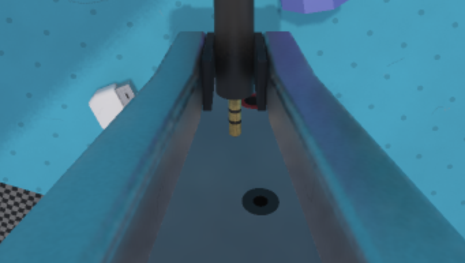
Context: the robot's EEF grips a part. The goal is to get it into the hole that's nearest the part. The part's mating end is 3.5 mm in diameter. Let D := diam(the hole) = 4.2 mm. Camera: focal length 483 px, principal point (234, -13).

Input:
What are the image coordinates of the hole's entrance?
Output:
(260, 201)
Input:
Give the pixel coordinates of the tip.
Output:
(235, 134)
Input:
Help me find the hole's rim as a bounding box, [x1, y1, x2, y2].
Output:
[252, 195, 268, 206]
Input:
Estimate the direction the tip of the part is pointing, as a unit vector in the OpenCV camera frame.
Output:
[0.01, 0.95, 0.31]
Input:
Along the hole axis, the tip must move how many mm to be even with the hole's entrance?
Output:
13.7 mm
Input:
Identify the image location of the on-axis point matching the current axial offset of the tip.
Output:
(261, 158)
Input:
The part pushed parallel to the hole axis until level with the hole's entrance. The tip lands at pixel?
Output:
(235, 174)
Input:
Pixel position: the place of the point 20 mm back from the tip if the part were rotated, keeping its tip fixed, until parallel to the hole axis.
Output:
(235, 70)
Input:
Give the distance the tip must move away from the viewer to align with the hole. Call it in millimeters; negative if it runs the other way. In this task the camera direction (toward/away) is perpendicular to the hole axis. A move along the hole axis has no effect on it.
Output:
-10.4
